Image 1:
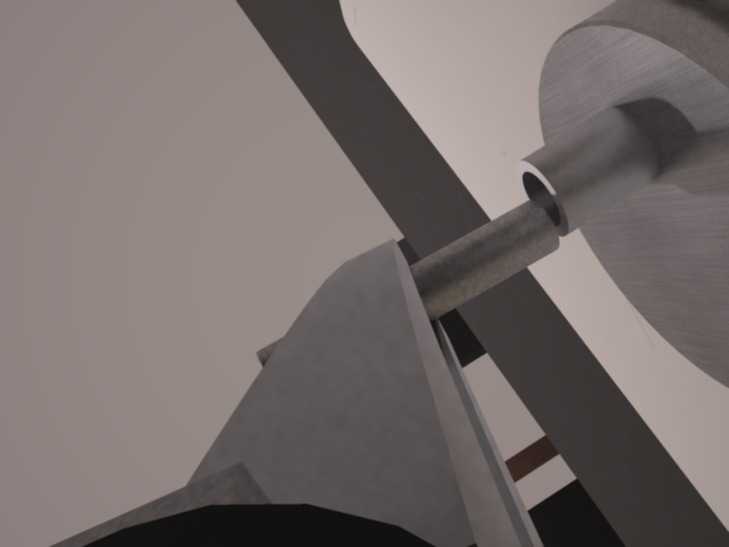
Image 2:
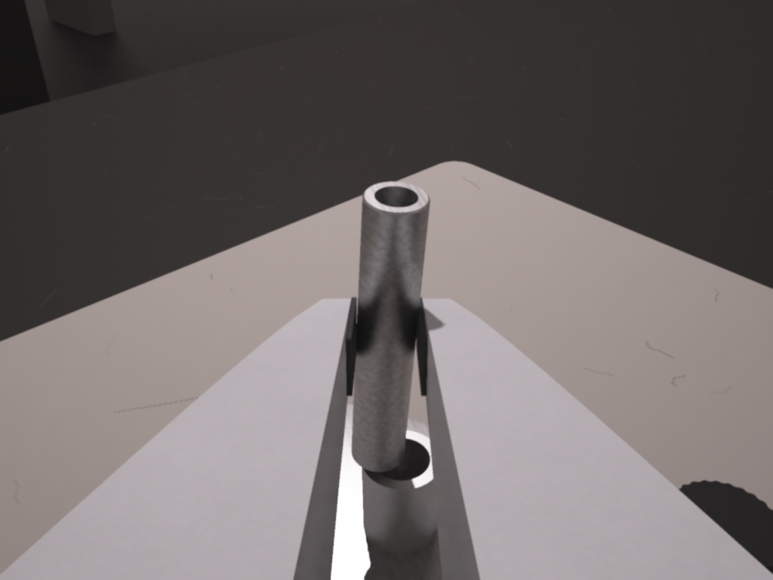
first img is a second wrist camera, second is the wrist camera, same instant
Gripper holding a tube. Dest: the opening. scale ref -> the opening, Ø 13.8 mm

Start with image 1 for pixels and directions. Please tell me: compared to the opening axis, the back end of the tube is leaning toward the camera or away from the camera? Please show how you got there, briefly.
Leading end at (542, 225)
30 mm back along its center line: (425, 290)
If it were straight, that would be at (427, 296)
The difference has a component of 0.9 px toward the camera
At about 0.62 px/mm, that's 0.9 / 0.62 = 1.5 mm
Its back end leans asin(1.5 / 30) = 3° that way, so its leading end points away from the camera
=> toward
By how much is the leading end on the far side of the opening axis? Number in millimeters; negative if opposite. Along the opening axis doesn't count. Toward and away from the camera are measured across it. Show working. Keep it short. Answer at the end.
Image 1: leading end at (542, 225), opening at (541, 199)
Image 2: leading end at (377, 451), opening at (401, 458)
Let g be the gap along the axis, d the offset away from image 1's camera, and s the offset downward in image 1
s ≈ 5.0 mm
In image 1 it looks 2.8 mm out along the axis: 0.95 g + 0.33 d - 0.01 s = 2.8
In image 2 it looks -5.6 mm across the axis (right is positive): -0.43 d - 0.9 s = -5.6
Solving: g = 2.1 mm, d = 2.6 mm
=> 2.6
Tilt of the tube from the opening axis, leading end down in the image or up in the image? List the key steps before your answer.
Leading end at (542, 225)
30 mm back along its center line: (425, 290)
If it were straight, that would be at (427, 296)
The difference has a component of 5.7 px up in the image
At about 4.62 px/mm, that's 5.7 / 4.62 = 1.2 mm
Its back end leans asin(1.2 / 30) = 2° that way, so its leading end points down in the image
=> down
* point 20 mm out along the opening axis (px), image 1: (464, 246)
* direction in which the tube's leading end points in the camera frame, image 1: [0.87, -0.48, 0.12]
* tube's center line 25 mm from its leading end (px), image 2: (383, 372)
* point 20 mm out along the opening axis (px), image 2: (402, 395)
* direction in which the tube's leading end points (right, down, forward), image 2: [-0.06, 0.81, 0.58]
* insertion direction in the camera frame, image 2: [0.00, 0.83, 0.56]
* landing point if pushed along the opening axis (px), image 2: (377, 457)
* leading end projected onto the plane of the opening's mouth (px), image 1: (550, 220)
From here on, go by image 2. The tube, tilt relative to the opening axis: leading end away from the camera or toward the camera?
away
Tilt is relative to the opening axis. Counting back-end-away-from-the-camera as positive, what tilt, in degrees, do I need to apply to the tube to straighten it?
2 degrees
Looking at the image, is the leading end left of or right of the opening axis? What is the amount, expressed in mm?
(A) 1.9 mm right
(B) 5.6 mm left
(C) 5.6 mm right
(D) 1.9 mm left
B
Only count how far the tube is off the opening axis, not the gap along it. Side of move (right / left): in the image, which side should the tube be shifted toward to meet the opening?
Right
